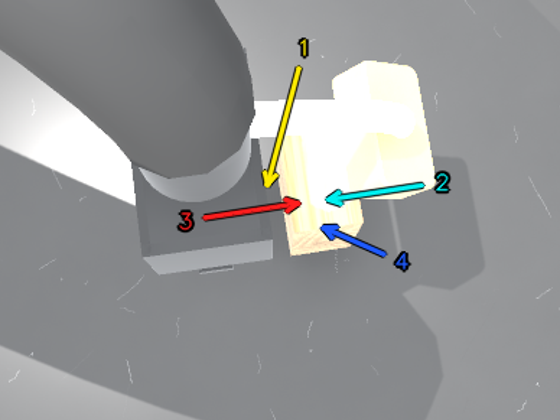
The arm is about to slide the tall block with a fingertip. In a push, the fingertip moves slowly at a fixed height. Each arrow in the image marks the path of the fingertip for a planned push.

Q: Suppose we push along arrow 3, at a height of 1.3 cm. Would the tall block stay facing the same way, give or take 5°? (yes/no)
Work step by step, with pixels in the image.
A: The push goes from [205, 217] to [297, 203].
In the image, it goes mostly right.
The center of mass is at [315, 190]. Projected to the push's height, it's at [313, 200].
The push's line passes through the center of mass.
Pushing right, through the center of mass, slides it with almost no turn.
Answer: yes
